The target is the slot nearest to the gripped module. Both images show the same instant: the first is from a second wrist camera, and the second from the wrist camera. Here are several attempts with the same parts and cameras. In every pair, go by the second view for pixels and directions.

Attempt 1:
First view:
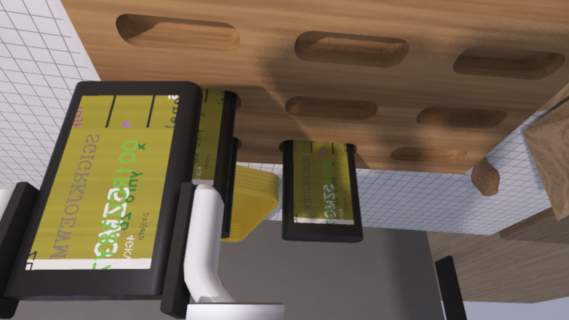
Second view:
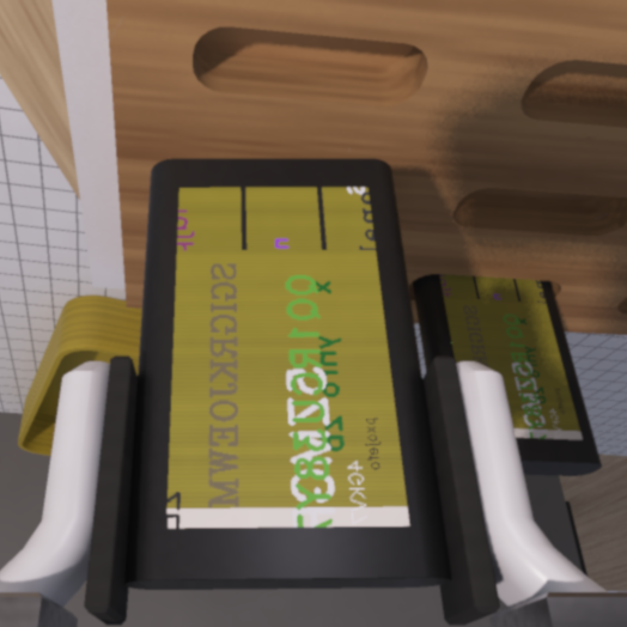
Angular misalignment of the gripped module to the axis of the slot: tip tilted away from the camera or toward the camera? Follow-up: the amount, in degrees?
toward, 3°

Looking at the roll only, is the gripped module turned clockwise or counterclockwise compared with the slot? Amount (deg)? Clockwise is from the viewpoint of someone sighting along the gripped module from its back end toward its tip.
counterclockwise, 6°

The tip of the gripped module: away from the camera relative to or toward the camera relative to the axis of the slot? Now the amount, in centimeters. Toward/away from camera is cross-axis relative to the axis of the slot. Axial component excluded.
toward, 0.12 cm

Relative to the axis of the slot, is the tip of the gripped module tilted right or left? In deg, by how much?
0°

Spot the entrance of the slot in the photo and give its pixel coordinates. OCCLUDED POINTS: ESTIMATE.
(310, 69)

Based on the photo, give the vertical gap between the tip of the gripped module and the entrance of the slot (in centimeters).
2.34 cm

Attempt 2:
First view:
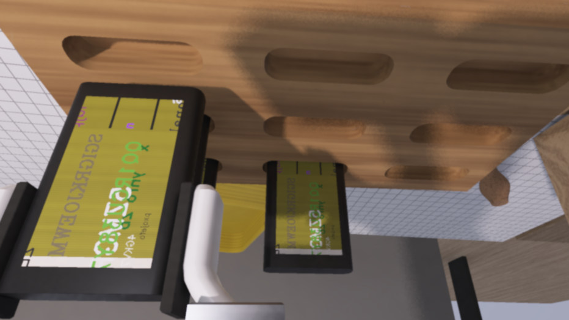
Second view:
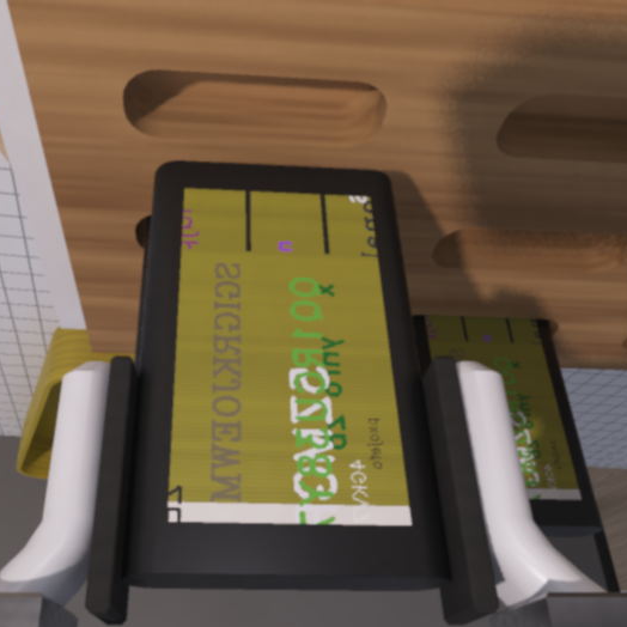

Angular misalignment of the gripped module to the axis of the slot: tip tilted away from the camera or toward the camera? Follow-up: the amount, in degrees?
0°

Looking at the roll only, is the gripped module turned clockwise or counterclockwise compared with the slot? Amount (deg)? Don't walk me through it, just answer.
0°

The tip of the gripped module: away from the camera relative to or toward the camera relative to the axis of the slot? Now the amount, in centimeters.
away, 0.57 cm

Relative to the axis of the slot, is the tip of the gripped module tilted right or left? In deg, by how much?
0°

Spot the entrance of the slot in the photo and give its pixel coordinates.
(255, 111)

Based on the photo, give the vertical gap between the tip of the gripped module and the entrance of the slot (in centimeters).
0.91 cm

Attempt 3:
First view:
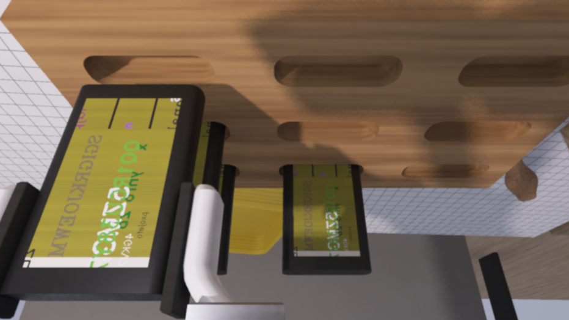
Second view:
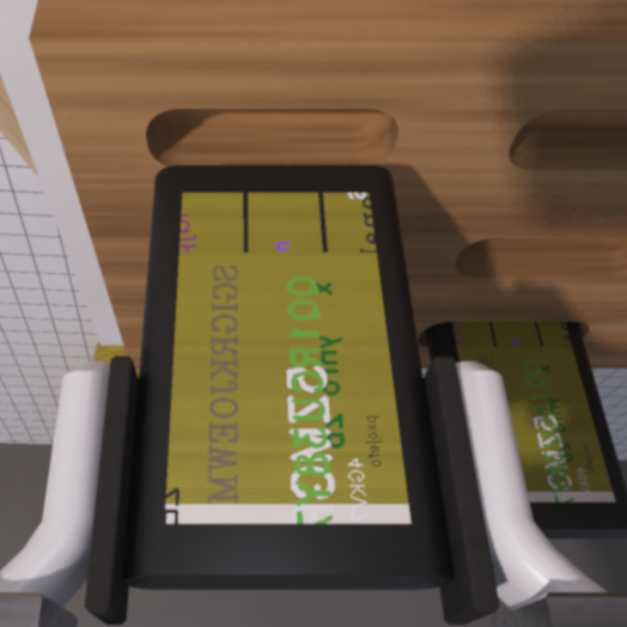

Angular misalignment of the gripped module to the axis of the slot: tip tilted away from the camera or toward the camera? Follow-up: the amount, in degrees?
0°

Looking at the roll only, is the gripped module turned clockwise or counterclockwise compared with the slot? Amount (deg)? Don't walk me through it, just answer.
0°

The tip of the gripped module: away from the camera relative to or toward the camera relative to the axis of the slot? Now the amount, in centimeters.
0.00 cm

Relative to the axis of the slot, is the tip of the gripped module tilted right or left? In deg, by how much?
0°

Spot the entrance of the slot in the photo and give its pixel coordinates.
(271, 141)

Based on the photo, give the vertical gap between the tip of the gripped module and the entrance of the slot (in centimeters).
0.89 cm
